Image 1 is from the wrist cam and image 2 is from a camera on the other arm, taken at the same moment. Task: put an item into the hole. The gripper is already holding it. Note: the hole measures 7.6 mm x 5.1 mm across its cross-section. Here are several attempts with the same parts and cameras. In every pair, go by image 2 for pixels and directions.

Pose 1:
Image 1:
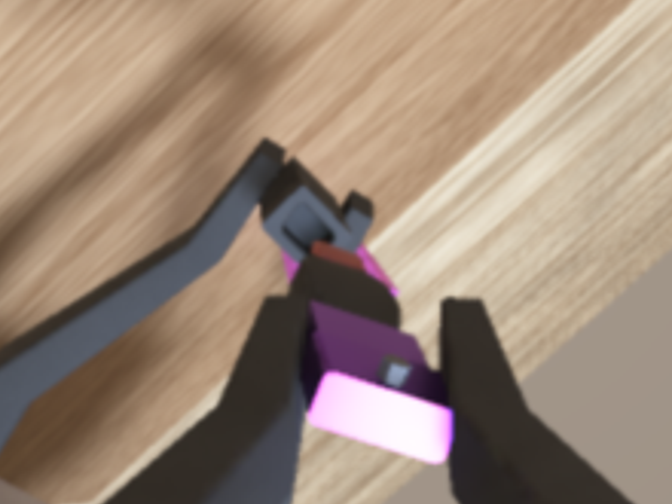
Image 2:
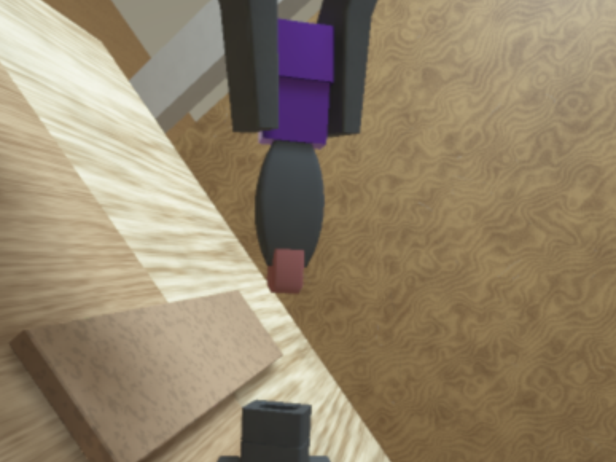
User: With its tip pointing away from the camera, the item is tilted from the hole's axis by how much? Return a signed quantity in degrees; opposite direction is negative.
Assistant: 0.0
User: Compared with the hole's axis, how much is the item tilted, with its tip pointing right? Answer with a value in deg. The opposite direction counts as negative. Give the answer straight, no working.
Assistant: 0.0
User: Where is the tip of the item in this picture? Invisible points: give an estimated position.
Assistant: (285, 293)
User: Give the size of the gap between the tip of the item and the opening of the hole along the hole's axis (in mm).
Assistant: 20.9 mm

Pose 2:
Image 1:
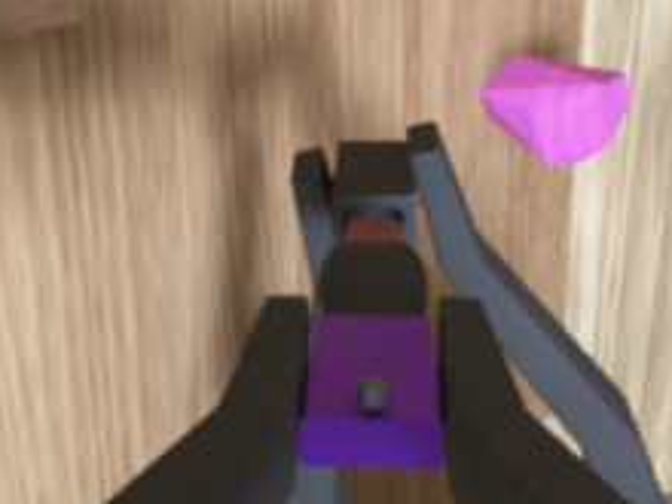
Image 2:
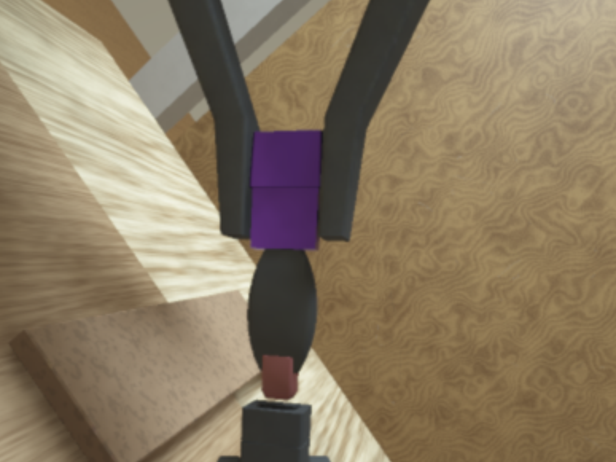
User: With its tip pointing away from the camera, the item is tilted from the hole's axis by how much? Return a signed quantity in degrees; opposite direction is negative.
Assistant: 0.0
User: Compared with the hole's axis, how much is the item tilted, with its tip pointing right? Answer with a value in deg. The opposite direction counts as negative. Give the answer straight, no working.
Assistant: 0.0
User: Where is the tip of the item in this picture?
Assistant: (278, 398)
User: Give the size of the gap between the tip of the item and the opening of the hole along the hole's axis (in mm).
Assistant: 1.5 mm

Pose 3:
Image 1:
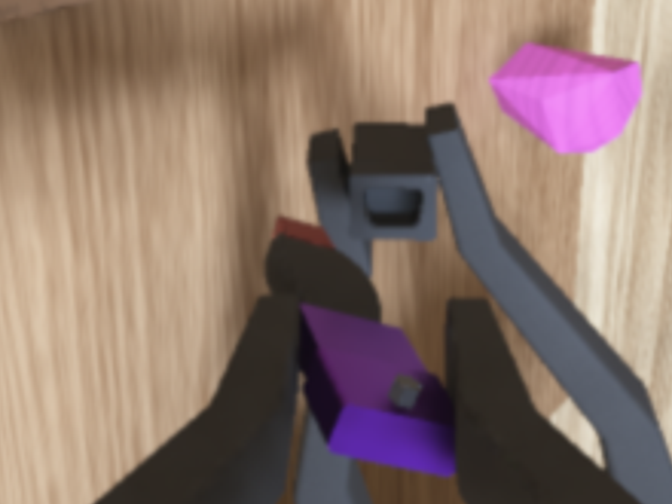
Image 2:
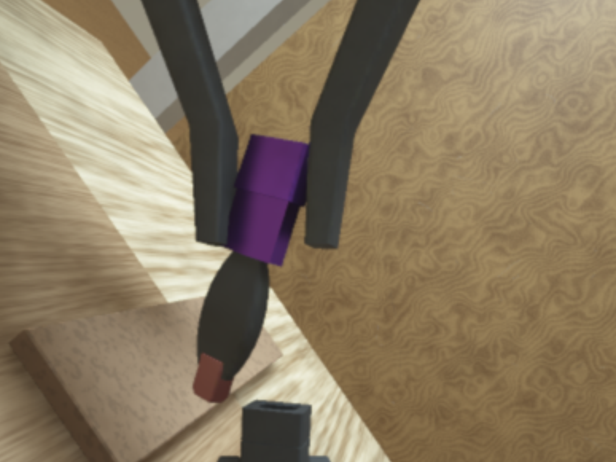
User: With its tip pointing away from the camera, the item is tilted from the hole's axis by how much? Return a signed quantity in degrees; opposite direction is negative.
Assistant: +5.5
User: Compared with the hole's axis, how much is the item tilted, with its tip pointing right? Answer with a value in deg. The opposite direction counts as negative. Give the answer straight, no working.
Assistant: -14.8
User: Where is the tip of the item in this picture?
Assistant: (207, 397)
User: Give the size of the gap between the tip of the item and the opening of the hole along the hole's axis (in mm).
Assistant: 0.9 mm

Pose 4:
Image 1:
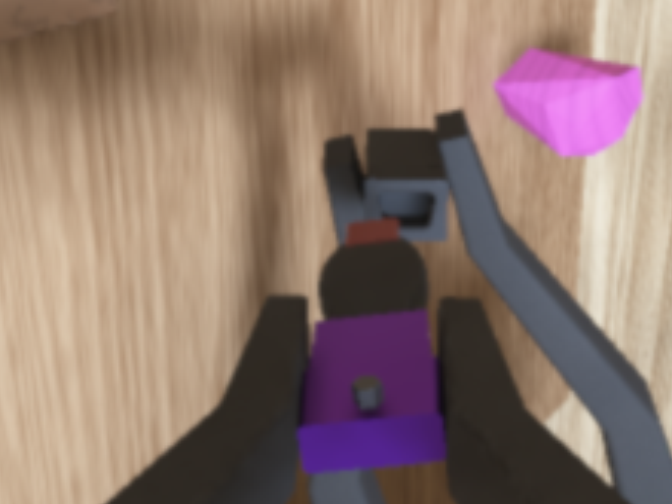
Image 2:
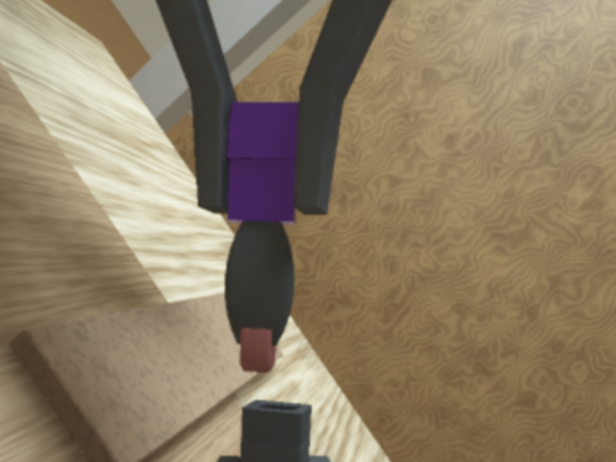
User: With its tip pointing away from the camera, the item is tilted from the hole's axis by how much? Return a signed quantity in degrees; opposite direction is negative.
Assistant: 0.0
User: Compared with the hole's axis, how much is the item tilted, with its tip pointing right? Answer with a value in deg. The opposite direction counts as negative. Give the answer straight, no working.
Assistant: 0.0
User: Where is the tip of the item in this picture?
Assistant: (256, 371)
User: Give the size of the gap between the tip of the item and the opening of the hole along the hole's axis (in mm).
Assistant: 6.3 mm

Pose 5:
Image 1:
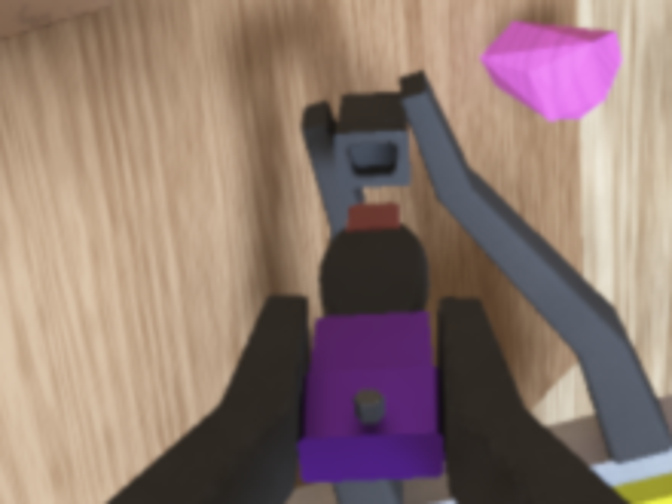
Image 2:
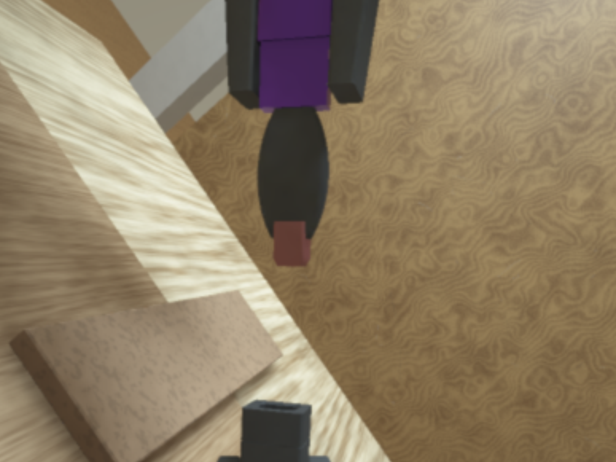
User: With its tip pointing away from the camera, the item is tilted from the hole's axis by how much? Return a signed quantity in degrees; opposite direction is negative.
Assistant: +4.7
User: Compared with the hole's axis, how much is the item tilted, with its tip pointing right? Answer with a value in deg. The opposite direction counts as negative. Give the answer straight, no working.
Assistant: +0.9
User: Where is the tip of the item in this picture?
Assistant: (290, 266)
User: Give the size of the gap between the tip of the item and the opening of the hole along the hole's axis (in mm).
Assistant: 25.9 mm

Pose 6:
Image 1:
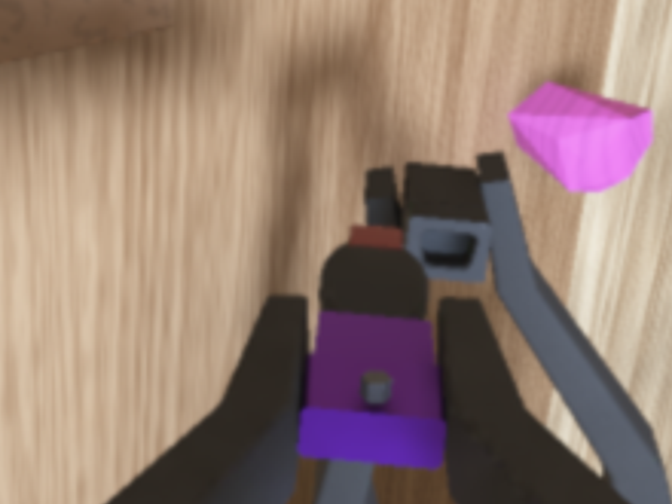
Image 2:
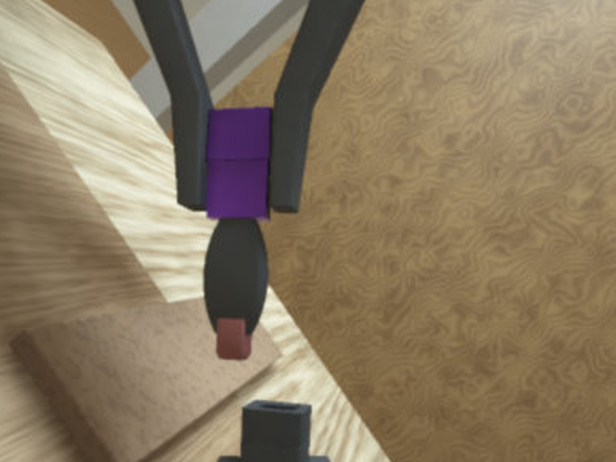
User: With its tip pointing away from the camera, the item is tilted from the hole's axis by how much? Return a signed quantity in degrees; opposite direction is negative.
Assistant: -1.7
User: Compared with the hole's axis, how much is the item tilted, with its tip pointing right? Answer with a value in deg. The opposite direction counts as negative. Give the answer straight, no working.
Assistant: -0.3
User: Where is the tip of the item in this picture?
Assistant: (232, 359)
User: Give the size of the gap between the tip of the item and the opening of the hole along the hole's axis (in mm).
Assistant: 7.6 mm
